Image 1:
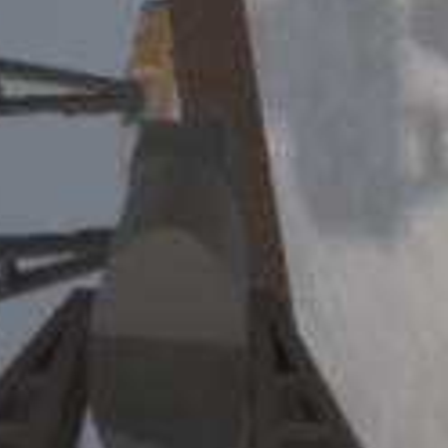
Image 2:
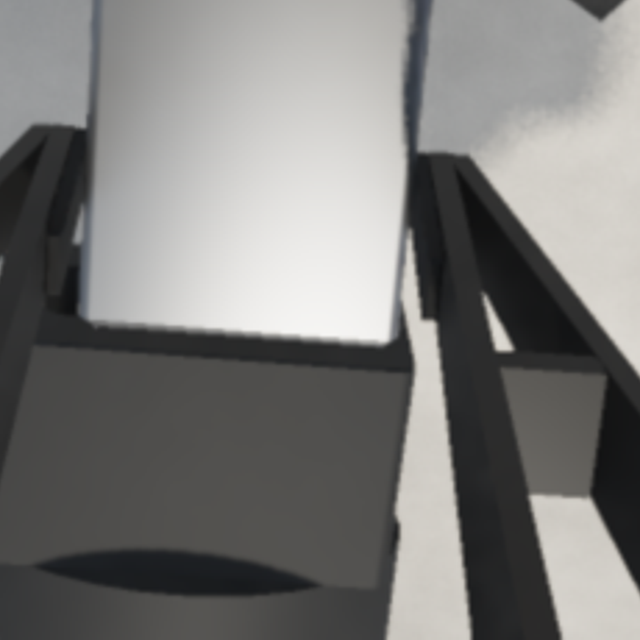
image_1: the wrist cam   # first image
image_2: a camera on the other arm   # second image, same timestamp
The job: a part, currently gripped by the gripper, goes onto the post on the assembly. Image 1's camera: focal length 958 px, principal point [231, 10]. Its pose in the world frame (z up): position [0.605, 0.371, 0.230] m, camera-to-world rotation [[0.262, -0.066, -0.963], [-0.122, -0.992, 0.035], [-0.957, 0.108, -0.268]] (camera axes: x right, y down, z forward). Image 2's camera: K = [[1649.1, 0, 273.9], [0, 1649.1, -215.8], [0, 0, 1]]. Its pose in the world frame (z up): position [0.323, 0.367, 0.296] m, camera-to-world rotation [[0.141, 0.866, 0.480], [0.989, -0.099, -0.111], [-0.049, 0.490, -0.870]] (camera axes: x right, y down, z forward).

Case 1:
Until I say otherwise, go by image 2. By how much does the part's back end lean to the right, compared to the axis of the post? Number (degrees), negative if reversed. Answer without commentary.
-2
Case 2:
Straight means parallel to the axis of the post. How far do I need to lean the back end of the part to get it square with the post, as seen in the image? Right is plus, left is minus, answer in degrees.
2°
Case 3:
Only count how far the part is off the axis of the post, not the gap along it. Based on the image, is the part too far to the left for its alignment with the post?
Yes
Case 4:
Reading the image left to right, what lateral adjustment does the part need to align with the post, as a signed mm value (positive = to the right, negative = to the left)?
+3 mm
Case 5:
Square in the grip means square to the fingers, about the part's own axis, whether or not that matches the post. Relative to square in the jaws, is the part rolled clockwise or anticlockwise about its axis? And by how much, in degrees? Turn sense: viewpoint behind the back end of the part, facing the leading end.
0°
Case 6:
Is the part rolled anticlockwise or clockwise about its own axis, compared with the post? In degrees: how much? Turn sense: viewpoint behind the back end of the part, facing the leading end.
3° clockwise
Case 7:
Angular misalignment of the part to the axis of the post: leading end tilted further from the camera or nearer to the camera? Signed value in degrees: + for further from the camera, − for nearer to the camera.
+3
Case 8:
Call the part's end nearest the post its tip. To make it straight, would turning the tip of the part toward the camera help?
Yes
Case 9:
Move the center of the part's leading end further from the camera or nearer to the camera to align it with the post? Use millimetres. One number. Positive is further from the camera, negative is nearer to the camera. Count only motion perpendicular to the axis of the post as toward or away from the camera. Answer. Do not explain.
-9
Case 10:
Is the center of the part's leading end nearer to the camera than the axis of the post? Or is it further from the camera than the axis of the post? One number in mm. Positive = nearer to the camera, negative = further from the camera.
-9
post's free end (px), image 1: [138, 192]
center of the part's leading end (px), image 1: [186, 212]
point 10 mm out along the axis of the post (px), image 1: [135, 211]
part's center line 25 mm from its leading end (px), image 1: [179, 275]
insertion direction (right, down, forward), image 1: [-0.05, -0.16, 0.99]
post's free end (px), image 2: [238, 323]
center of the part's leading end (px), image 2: [202, 300]
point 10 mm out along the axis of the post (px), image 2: [230, 429]
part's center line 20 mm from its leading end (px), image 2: [180, 501]
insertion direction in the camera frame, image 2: [0.07, -0.96, -0.28]
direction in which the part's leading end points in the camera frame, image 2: [0.11, -0.97, -0.23]
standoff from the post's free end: 4 mm
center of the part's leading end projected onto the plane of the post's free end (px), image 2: [205, 259]
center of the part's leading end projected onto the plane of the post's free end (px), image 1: [186, 205]
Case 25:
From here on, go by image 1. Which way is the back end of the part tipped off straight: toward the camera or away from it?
The back end is tipped away from the camera.
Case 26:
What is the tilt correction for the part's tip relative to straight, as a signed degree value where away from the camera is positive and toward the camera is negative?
+2°
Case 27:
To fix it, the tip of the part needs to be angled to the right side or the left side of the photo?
It needs to be angled to the left side.
